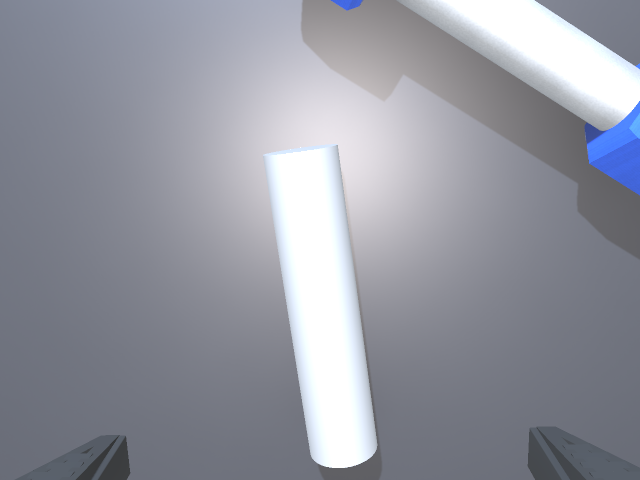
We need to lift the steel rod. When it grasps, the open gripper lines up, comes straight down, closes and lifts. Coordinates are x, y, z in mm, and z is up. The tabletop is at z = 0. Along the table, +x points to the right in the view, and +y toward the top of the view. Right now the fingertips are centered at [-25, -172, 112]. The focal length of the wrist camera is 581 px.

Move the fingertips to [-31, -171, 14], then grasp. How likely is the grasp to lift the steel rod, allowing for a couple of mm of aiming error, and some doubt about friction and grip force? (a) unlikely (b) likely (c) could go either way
c

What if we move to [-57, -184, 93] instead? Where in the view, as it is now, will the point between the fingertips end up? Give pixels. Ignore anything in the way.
[215, 449]

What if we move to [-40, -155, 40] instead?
[286, 295]

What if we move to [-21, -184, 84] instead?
[342, 435]

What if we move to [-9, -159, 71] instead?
[379, 337]
